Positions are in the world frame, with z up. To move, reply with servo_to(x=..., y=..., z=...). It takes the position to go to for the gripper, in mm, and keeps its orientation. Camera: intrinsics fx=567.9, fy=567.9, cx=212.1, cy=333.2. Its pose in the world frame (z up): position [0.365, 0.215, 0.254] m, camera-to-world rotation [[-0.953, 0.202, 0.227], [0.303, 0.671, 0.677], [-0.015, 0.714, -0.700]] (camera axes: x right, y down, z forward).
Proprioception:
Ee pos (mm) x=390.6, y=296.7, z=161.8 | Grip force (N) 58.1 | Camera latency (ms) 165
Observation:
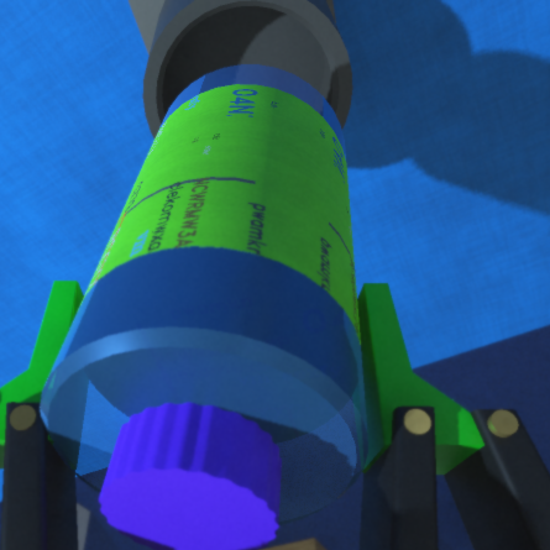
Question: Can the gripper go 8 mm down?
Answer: servo_to(x=390.6, y=296.7, z=153.8)
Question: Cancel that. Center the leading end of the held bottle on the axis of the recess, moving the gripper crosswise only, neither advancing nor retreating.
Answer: servo_to(x=390.3, y=295.7, z=161.8)
